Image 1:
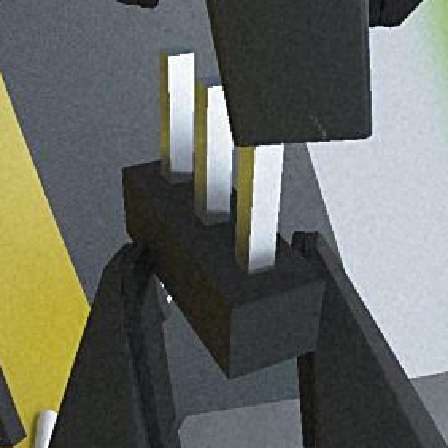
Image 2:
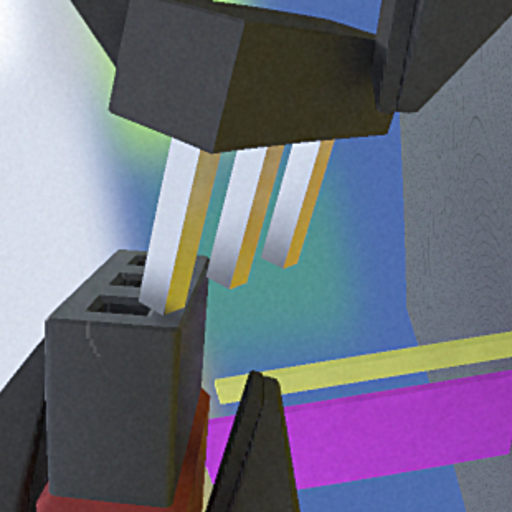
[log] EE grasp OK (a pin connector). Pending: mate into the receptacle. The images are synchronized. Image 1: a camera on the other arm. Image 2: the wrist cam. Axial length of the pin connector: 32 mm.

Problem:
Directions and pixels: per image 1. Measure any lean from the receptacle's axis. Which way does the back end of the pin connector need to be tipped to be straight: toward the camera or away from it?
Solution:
The back end needs to be tipped away from the camera.
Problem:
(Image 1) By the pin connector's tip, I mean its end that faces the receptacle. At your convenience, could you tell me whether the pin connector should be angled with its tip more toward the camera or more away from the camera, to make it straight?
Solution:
Toward
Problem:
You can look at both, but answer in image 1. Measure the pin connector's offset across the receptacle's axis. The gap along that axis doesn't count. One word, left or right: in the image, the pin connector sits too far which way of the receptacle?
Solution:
left
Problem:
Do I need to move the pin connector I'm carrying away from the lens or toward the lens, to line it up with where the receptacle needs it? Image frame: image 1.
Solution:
I need to move it away from the lens.
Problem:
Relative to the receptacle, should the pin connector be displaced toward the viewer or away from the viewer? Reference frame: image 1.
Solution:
Away from the viewer
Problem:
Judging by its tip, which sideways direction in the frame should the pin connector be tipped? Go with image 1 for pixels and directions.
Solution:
Left
